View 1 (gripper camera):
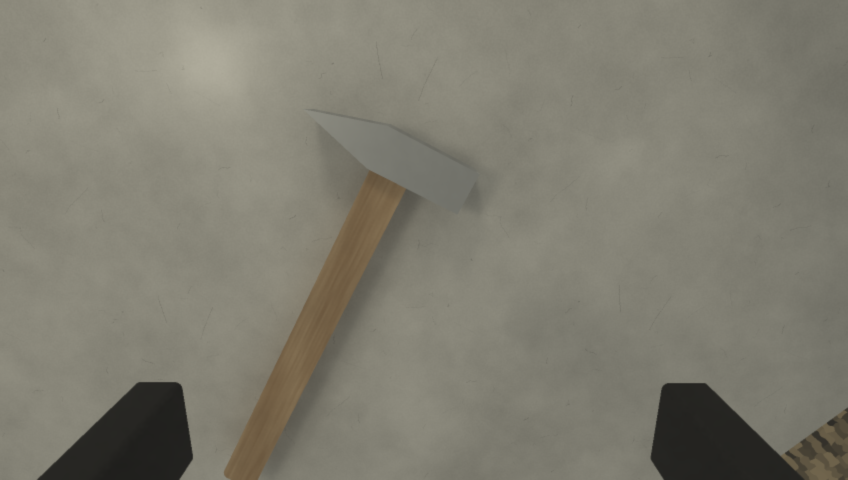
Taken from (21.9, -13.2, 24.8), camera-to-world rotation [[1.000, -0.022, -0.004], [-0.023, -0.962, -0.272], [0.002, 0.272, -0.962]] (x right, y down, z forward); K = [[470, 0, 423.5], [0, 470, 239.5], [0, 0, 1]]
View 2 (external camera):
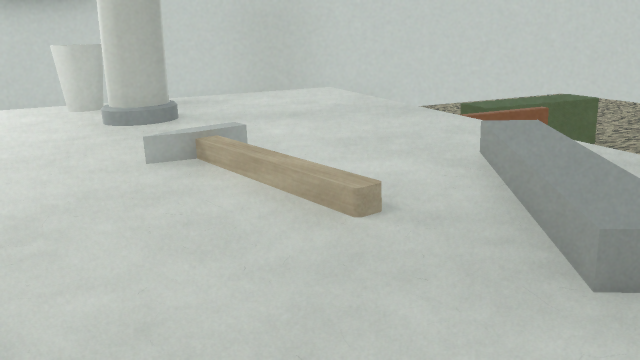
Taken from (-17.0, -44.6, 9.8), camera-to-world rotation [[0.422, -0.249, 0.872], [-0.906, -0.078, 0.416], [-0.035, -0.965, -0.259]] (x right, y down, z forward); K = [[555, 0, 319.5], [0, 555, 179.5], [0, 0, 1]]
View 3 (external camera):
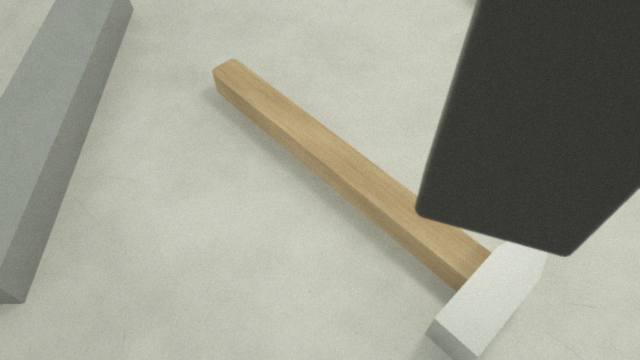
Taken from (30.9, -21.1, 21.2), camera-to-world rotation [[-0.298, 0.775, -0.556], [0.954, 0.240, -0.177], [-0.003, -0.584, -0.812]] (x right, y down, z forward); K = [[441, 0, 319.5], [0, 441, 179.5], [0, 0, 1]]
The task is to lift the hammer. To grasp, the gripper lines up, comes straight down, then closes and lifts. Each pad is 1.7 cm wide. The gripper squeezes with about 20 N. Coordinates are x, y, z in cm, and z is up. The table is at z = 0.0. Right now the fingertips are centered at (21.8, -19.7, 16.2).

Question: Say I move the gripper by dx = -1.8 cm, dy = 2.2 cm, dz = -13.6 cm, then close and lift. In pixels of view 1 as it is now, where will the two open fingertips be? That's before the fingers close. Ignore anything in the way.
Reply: (280, 201) and (488, 202)

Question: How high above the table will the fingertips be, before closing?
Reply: 2.6 cm

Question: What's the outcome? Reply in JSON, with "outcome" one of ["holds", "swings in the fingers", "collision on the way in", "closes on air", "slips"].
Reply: {"outcome": "closes on air"}
